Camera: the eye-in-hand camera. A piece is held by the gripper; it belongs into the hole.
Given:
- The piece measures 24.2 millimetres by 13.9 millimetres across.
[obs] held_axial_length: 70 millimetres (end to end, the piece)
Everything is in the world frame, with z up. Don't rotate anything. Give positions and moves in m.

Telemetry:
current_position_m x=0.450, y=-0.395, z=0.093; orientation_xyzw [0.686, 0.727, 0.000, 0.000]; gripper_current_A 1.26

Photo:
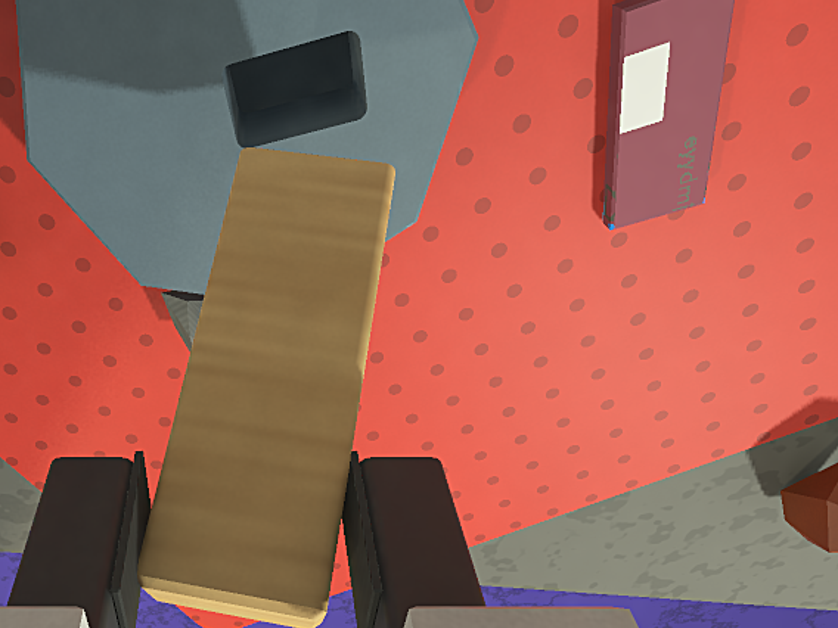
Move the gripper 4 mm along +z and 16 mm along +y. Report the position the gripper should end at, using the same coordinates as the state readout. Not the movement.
x=0.450, y=-0.379, z=0.097
